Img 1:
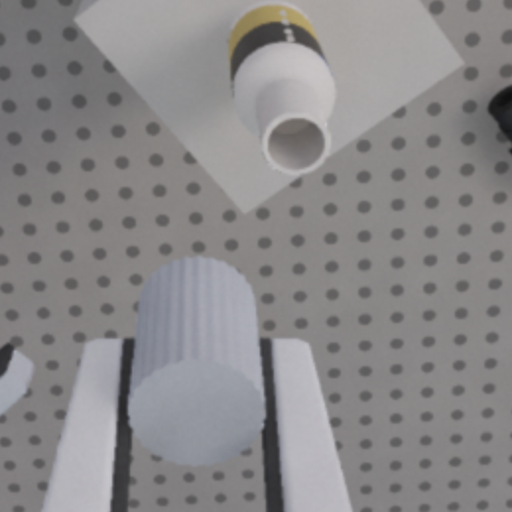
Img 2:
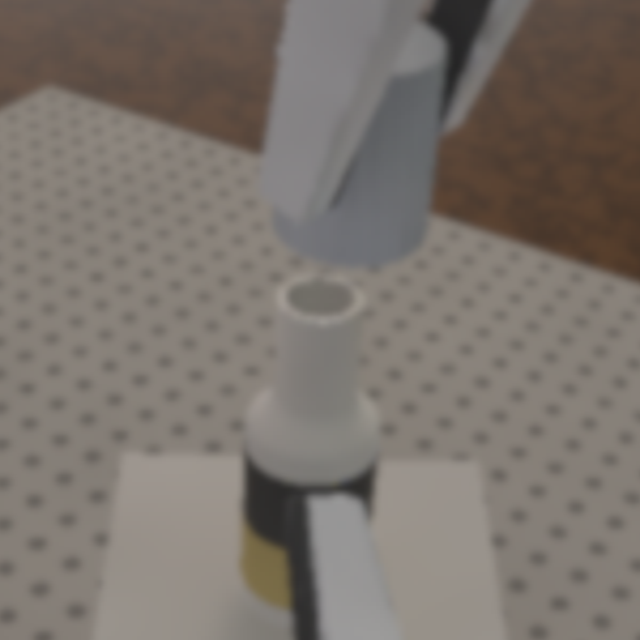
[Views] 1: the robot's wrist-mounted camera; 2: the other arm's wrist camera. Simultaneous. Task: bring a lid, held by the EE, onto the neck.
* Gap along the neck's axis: 24.6 mm
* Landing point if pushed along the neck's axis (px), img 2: (337, 399)
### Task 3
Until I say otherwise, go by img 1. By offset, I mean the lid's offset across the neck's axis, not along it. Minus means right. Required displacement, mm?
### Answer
-18.5 mm
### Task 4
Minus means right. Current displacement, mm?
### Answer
18.5 mm
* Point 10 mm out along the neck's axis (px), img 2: (324, 234)
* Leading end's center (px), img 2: (349, 225)
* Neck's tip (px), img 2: (320, 297)
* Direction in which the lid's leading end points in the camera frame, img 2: [0.01, 0.89, 0.47]
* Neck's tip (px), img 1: (296, 144)
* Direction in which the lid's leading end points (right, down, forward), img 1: [0.00, -0.40, 0.92]
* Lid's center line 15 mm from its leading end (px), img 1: (196, 373)
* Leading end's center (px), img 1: (196, 305)
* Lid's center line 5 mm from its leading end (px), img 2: (352, 187)
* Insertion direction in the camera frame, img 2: [0.03, 0.89, 0.45]
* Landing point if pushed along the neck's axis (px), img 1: (196, 223)
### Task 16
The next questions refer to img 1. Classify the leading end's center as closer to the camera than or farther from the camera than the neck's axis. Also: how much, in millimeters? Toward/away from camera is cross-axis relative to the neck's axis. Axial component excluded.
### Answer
13.2 mm farther
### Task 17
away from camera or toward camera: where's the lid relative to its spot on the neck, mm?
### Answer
away from camera, 13.2 mm
